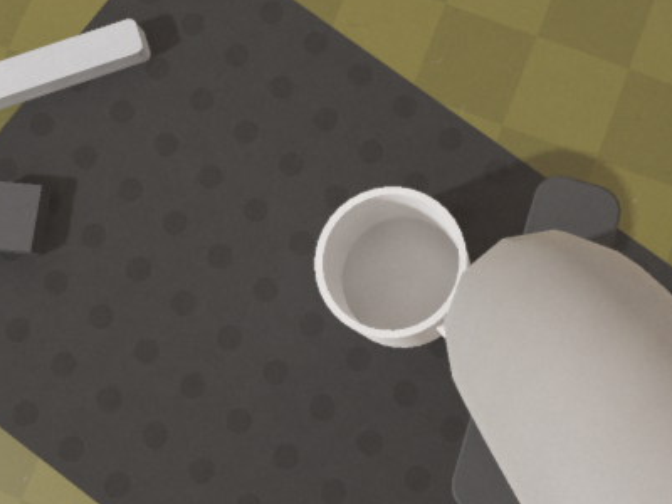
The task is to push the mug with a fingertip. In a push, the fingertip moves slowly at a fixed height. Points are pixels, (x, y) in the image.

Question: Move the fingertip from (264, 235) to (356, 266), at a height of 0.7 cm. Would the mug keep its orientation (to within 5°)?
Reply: Yes.
